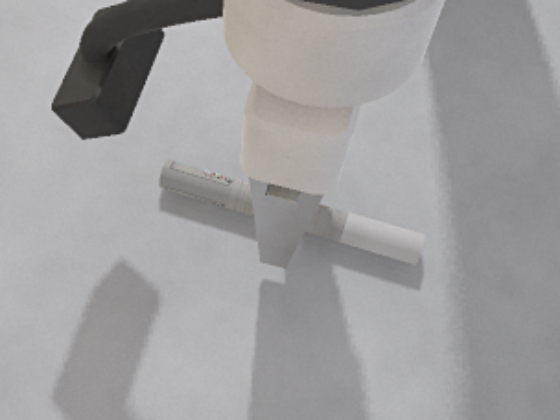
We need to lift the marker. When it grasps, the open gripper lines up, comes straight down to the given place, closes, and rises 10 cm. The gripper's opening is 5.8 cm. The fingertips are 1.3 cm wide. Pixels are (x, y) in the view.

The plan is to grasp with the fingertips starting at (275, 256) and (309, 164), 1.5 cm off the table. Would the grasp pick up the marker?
No
